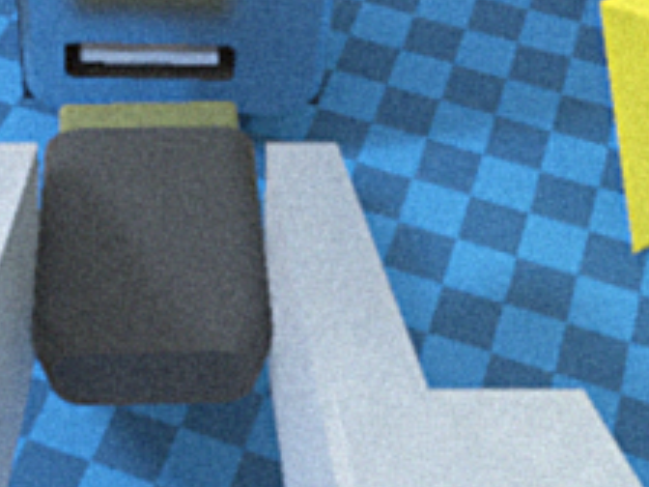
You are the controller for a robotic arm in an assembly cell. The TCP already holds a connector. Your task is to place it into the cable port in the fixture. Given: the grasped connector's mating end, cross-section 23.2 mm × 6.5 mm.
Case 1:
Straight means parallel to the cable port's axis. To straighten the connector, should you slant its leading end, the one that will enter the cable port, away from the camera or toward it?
toward
